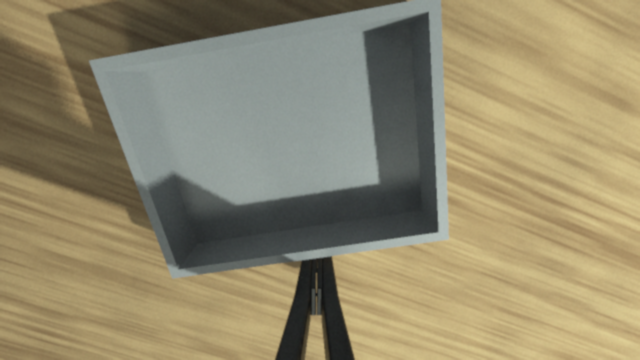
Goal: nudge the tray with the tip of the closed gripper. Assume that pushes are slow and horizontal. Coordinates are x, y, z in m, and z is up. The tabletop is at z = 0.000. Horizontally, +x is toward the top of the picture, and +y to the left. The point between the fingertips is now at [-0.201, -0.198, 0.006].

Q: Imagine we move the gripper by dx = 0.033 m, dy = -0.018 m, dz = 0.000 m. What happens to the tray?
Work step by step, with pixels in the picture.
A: The push goes from [317, 266] to [354, 206].
In the picture, it goes mostly up.
The center of mass is at [290, 148].
The push's line passes right of the center of mass.
Pushing up, right of the center of mass, turns it counterclockwise.
Answer: It slides, and turns counterclockwise by about 15° (seen from above).

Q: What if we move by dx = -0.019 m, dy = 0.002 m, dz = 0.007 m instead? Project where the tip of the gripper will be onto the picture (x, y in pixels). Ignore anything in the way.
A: [314, 306]
